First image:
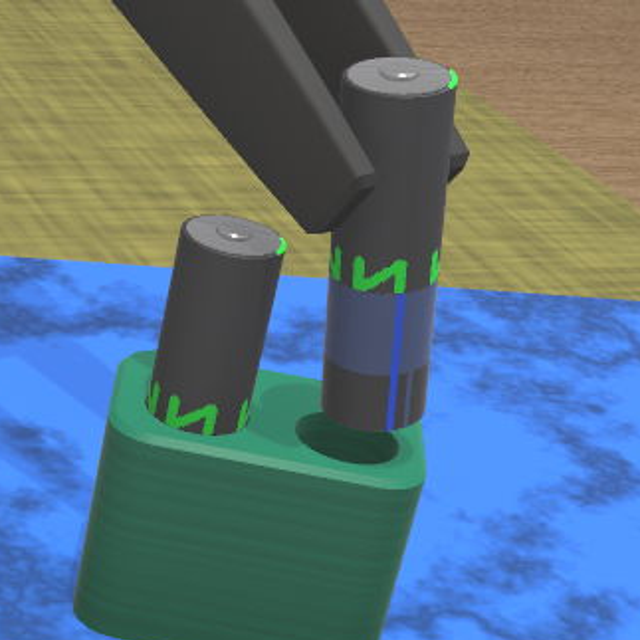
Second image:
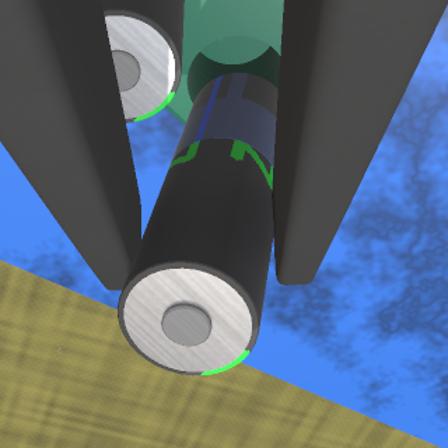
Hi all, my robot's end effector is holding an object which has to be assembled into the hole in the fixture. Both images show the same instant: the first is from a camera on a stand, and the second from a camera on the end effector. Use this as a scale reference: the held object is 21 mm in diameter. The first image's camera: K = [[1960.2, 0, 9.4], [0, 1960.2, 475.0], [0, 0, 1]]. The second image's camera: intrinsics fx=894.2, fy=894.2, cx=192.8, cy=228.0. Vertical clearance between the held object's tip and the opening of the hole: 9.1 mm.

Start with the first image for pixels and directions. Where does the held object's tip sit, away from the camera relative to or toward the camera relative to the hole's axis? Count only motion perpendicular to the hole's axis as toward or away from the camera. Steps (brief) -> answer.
The first image: tip at (372, 406), hole at (346, 437)
The second image: tip at (241, 118), hole at (237, 82)
Let g be the gap along the axis, d the offset away from the first image's camera, and s the offset to the right in the first image
s ≈ 3.4 mm
In the first image it looks 7.3 mm out along the axis: 0.89 g + 0.45 d = 7.3
In the second image it looks 0.2 mm across the axis (right is positive): 0.85 d + 0.52 s = 0.2
Solving: g = 9.1 mm, d = -1.8 mm
Answer: toward
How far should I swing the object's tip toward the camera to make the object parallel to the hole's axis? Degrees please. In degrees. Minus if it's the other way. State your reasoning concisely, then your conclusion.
If it were straight, the object would be seen about 65° from end-on
It's seen about 61° from end-on
Its back end leans 65 - 61 = 4° toward the camera, so its tip points away from the camera
Answer: 4
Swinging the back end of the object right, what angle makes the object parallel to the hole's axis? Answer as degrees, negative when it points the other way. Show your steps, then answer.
Tip at (372, 406)
50 mm back along its center line: (391, 176)
If it were straight, that would be at (433, 175)
The difference has a component of 40.1 px left
At about 5.35 px/mm, that's 40.1 / 5.35 = 7.5 mm
Its back end leans asin(7.5 / 50) = 9° that way, so its tip points right
Answer: 9
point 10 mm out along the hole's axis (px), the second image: (238, 104)
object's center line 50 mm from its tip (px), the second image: (207, 247)
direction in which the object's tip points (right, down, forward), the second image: [0.16, -0.53, 0.84]
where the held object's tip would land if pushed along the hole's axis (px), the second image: (239, 98)
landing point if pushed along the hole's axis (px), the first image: (362, 445)
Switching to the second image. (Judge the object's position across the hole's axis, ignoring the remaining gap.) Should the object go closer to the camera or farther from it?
Closer
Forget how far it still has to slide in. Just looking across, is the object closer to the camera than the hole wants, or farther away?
farther away
